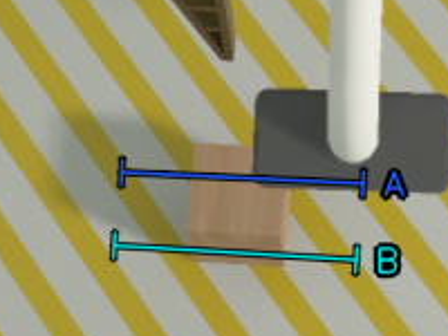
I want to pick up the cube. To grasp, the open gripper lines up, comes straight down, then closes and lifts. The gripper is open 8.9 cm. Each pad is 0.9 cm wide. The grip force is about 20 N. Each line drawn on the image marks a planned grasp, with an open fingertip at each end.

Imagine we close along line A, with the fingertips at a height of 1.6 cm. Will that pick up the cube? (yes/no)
yes
